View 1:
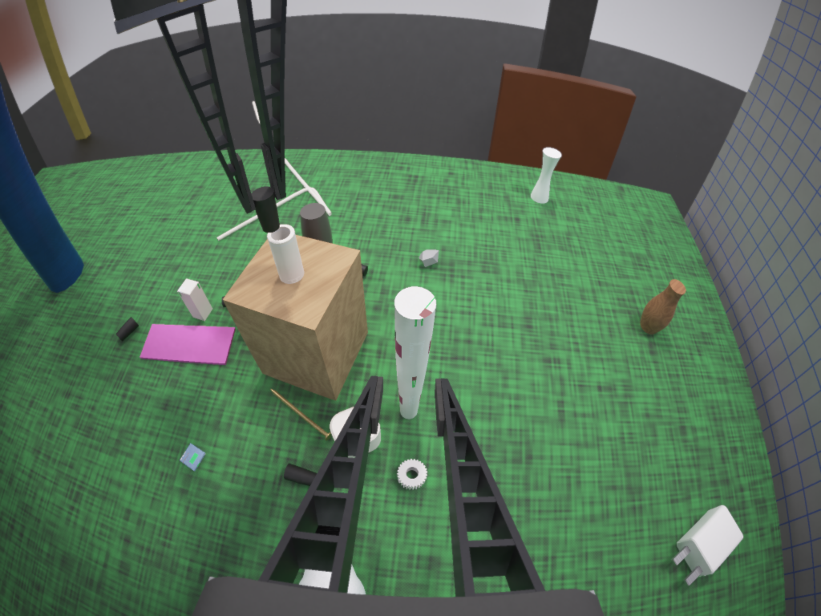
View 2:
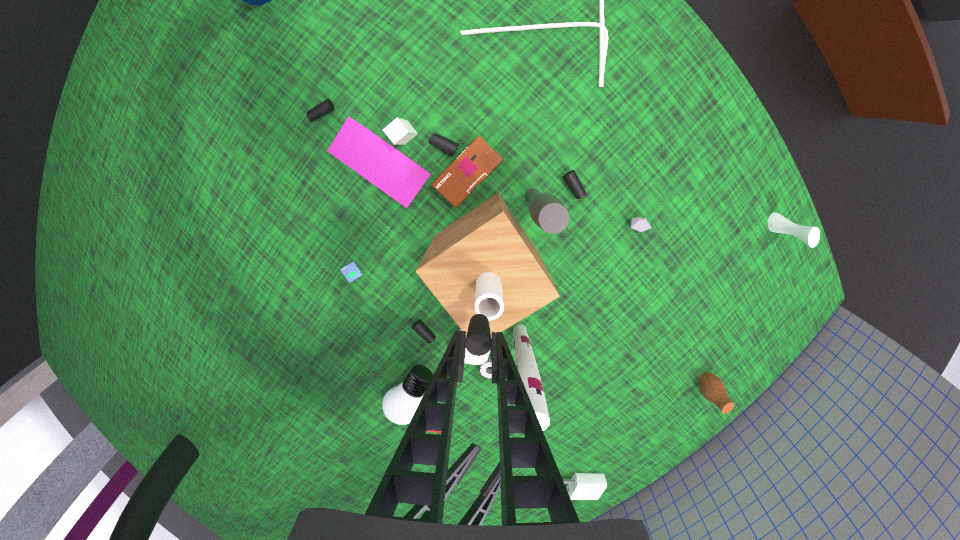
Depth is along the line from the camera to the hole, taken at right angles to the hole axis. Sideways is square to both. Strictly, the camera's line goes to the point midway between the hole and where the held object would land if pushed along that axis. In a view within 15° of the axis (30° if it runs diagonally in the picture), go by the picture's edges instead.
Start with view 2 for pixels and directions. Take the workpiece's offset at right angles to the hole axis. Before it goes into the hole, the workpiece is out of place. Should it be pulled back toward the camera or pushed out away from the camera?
Pulled back

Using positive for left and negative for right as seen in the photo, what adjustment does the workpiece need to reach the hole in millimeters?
-5.6 mm

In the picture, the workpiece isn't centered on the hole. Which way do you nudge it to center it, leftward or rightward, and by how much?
Rightward, 5.6 mm

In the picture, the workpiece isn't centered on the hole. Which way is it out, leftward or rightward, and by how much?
Leftward, 5.6 mm
